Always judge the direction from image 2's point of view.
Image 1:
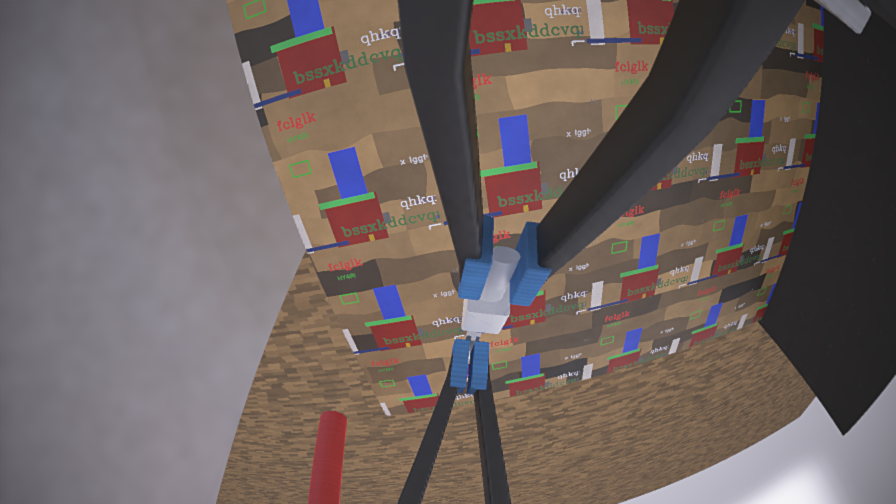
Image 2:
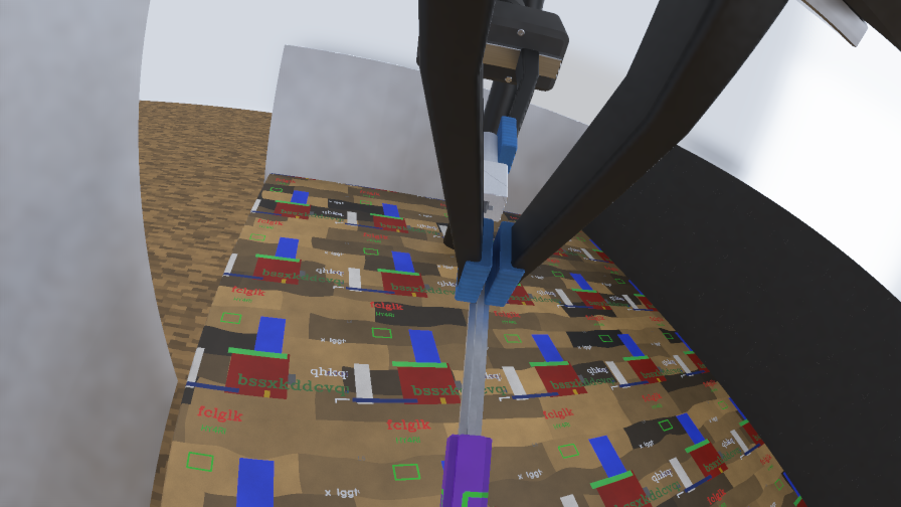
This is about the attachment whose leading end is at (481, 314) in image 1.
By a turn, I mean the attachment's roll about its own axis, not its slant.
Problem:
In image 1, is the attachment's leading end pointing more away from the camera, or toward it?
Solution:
Away
